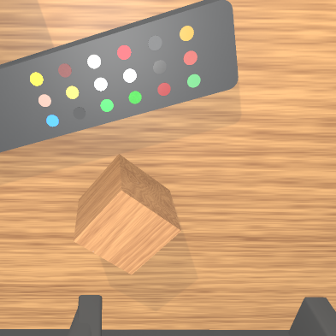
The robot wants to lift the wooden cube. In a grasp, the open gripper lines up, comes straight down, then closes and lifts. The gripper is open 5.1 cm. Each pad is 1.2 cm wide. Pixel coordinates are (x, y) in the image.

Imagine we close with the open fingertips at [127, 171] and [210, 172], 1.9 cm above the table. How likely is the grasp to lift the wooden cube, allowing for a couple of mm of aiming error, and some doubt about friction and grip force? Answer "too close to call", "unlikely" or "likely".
unlikely
